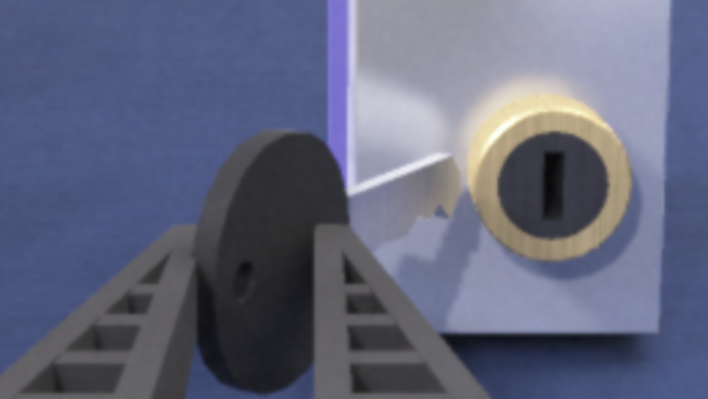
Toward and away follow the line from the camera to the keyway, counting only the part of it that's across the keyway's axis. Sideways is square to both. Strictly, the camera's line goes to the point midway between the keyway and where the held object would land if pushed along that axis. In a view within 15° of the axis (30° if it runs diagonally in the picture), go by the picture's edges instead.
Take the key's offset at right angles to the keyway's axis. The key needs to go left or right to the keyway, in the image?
Right
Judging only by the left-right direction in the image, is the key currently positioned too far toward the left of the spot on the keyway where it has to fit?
Yes
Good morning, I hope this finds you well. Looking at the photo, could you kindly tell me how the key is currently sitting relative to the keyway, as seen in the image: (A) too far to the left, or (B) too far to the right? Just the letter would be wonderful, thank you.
A
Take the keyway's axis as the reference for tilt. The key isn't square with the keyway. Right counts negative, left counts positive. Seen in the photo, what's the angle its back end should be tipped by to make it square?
-26°
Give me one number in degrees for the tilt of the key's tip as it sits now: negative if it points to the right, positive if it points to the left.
-26°
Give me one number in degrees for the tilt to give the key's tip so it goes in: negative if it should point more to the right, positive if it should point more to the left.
+26°
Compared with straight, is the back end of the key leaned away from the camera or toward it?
Toward the camera
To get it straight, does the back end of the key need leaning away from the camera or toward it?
Away from the camera
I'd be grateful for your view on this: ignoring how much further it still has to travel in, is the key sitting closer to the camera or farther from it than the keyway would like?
closer
